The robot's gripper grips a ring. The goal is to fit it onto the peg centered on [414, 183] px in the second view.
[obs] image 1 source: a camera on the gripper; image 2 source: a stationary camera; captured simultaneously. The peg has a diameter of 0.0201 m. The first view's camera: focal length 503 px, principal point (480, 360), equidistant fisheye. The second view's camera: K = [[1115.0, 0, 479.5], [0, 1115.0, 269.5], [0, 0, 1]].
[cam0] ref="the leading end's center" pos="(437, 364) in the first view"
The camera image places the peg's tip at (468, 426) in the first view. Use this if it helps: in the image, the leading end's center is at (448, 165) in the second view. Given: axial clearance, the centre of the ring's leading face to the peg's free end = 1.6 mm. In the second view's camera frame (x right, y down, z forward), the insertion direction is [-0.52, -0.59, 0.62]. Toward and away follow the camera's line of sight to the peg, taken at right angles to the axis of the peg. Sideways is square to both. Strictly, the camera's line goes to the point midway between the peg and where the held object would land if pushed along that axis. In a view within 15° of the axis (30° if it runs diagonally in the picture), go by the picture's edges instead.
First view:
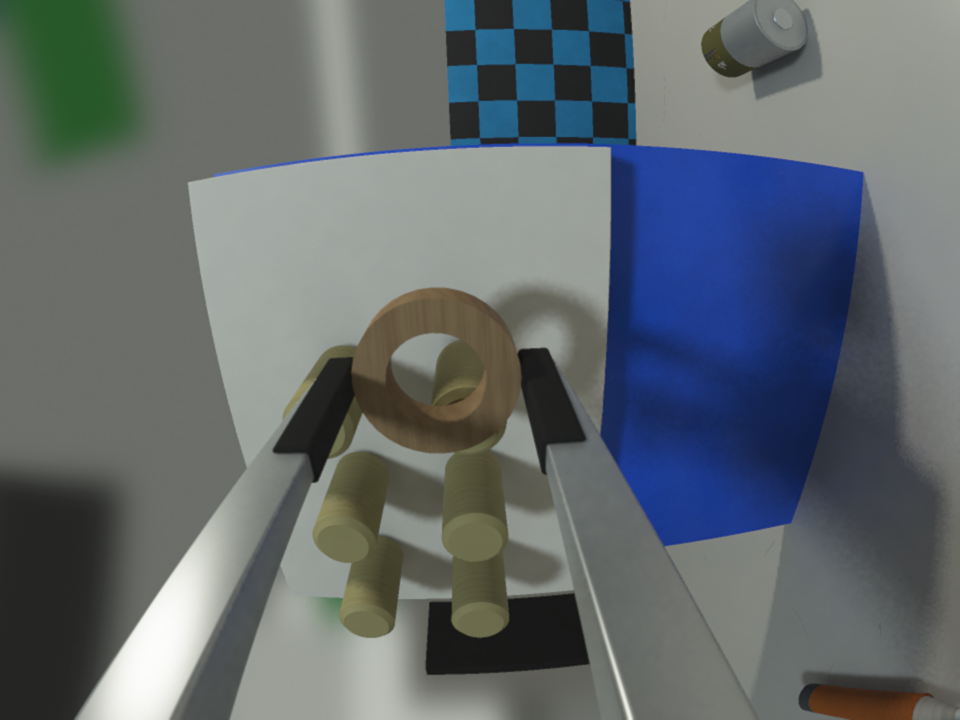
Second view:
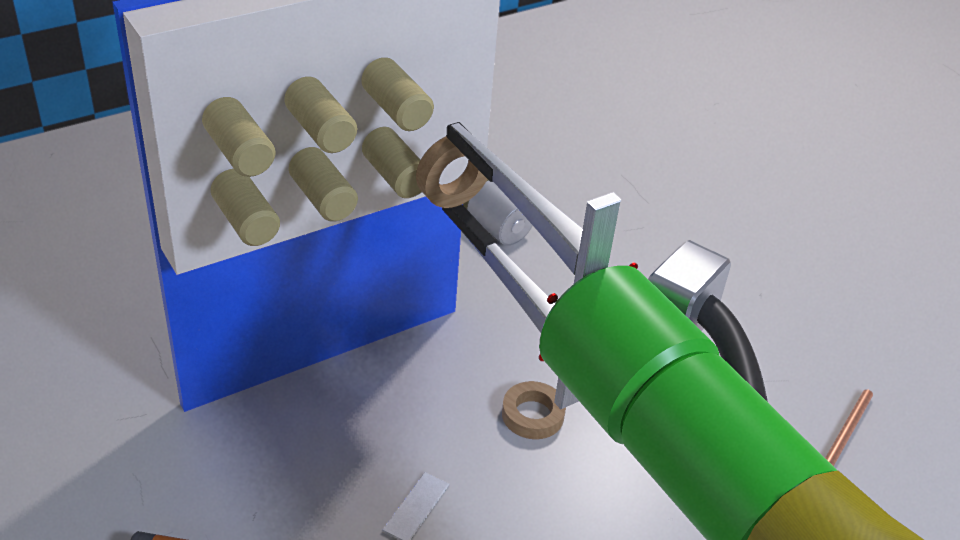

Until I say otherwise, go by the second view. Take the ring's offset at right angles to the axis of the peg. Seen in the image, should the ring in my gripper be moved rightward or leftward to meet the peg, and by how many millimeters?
Leftward, 18 mm

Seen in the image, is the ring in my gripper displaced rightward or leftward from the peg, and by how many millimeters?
Rightward, 18 mm
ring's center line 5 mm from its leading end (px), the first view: (436, 372)
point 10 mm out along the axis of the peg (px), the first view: (468, 447)
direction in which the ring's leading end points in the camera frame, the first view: [-0.03, -0.38, 0.93]
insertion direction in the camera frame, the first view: [-0.03, -0.38, 0.93]
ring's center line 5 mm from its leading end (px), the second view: (454, 170)
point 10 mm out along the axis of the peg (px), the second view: (424, 194)
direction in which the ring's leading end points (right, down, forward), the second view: [-0.52, -0.59, 0.62]
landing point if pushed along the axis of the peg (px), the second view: (447, 163)
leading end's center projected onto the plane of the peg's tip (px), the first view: (438, 361)

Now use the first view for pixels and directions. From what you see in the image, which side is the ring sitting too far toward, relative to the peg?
The left

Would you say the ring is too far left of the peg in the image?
Yes
